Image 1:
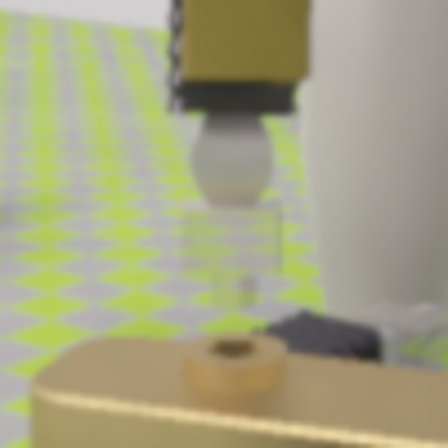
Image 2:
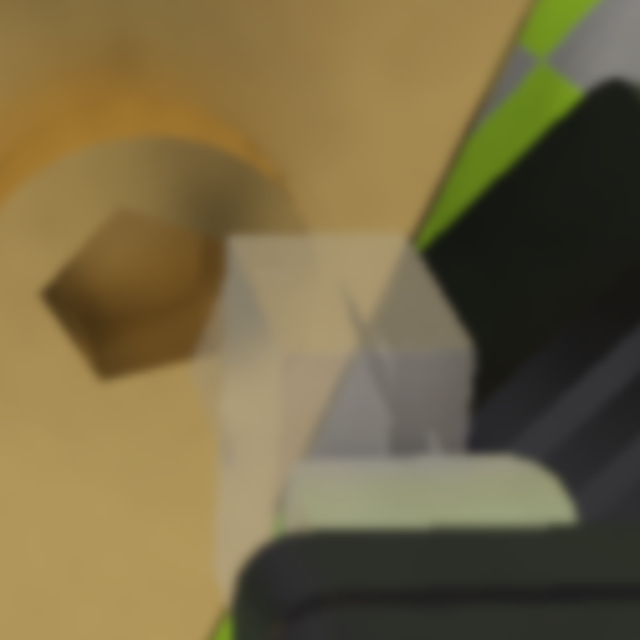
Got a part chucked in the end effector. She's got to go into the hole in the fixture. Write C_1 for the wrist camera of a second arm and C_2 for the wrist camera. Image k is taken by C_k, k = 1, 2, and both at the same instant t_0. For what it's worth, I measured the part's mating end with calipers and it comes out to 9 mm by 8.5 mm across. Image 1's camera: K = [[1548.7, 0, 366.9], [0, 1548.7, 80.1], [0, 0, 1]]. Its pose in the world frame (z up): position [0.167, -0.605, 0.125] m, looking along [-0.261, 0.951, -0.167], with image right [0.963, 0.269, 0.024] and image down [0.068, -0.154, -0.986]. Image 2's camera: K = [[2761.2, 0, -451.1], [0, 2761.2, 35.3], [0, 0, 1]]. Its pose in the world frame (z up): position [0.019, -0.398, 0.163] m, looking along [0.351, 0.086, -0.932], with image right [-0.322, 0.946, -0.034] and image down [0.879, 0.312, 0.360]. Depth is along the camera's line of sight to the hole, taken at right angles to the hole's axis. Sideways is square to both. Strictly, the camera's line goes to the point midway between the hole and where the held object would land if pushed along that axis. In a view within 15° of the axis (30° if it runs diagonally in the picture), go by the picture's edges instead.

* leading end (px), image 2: (276, 338)
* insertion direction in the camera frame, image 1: [-0.02, 0.99, 0.17]
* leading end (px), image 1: (230, 304)
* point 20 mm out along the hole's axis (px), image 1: (235, 242)
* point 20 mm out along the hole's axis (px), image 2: (212, 488)
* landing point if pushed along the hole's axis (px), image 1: (230, 338)
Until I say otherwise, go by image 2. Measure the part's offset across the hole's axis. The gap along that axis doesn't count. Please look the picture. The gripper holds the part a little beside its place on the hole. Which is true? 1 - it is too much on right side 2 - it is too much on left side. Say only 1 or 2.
1
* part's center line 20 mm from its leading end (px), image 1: (231, 199)
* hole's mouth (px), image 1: (234, 348)
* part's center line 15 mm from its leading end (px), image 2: (345, 488)
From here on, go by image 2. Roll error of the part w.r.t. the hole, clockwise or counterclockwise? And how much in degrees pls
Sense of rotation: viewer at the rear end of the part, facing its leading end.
counterclockwise, 21 degrees
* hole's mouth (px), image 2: (141, 296)
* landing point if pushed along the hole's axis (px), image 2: (251, 282)
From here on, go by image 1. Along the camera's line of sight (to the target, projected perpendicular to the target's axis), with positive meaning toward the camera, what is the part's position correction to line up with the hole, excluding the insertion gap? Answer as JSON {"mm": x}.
{"mm": 5.8}
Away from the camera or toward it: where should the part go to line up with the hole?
Toward it
